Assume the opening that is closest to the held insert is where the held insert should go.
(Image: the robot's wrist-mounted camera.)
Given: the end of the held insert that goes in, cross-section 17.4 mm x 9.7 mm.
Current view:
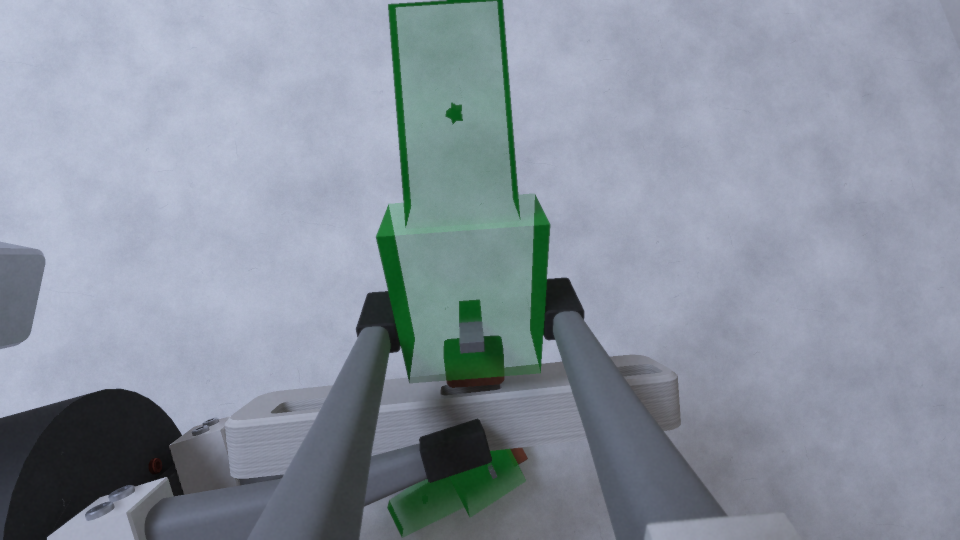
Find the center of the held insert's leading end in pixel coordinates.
[475, 375]
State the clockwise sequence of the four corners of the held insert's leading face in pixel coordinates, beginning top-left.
[448, 368], [501, 364], [503, 383], [448, 388]
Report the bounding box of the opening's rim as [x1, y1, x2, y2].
[440, 380, 501, 395]
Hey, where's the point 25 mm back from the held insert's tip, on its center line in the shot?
[469, 306]
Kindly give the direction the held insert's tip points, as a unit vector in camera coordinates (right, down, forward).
[0.06, 0.88, 0.46]
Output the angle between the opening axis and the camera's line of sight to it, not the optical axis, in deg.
73
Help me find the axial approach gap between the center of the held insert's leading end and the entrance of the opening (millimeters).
3.4
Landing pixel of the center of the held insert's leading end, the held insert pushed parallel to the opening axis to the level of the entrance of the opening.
[476, 386]
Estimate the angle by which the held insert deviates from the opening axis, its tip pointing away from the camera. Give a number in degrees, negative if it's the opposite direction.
25
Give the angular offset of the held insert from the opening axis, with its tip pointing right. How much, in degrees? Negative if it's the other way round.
0
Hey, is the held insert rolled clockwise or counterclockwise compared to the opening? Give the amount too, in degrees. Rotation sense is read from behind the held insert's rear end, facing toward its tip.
2 deg clockwise
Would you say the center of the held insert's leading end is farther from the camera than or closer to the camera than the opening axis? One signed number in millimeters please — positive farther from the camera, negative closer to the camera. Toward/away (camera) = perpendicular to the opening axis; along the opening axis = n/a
0.0
